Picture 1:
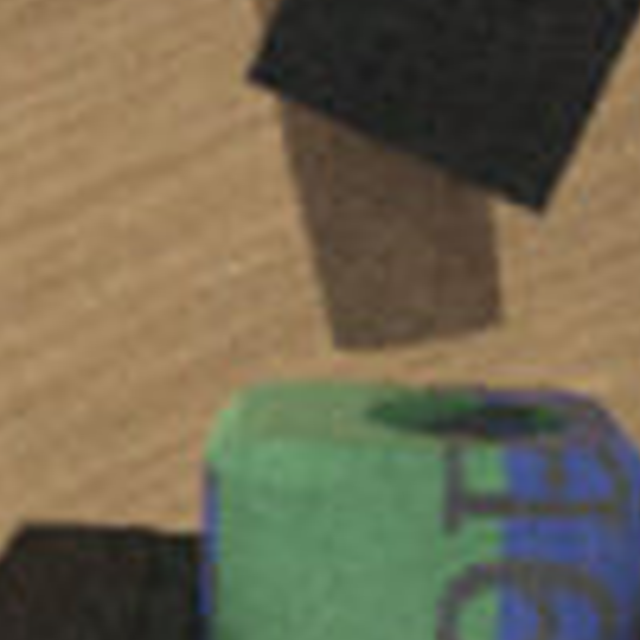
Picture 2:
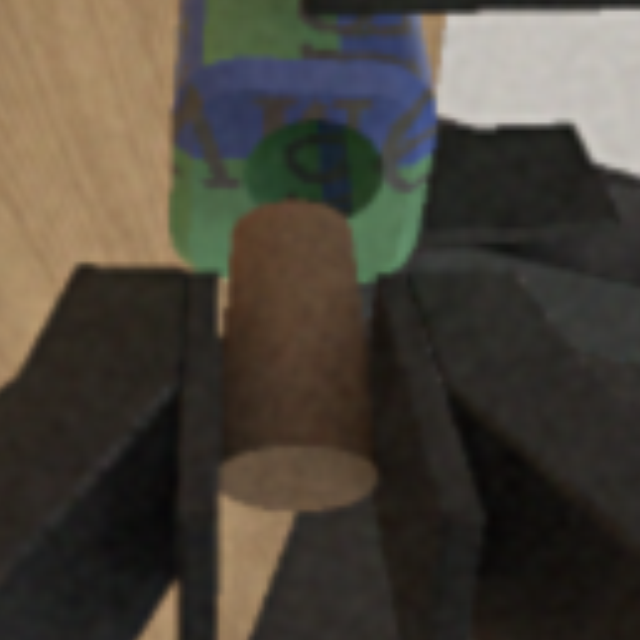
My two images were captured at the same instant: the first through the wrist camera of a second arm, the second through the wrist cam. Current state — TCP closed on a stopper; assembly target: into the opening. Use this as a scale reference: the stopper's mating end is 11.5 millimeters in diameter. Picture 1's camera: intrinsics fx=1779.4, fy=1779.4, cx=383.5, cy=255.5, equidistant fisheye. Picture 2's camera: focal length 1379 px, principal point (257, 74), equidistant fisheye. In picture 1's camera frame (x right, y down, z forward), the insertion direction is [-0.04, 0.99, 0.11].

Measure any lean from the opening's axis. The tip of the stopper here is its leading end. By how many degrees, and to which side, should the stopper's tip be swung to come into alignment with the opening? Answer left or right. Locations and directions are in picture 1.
12 degrees, left
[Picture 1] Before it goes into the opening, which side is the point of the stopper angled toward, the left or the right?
It's angled toward the right.
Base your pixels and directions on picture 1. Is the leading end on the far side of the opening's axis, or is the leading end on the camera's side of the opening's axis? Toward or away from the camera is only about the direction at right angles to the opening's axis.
Far side
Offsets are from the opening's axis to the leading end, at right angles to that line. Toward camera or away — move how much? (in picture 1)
2 mm toward the camera.
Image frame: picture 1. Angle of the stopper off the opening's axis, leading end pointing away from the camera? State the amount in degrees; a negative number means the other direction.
1
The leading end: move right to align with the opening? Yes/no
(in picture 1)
Yes
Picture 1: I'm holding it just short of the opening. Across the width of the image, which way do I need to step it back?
To the right.
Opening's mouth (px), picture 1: (465, 417)
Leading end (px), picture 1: (418, 330)
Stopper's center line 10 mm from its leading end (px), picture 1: (389, 161)
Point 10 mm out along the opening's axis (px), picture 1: (474, 244)
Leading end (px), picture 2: (291, 236)
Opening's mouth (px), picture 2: (314, 174)
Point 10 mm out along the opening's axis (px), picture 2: (319, 257)
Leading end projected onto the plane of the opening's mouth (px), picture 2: (290, 198)
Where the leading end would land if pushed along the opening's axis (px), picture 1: (415, 409)
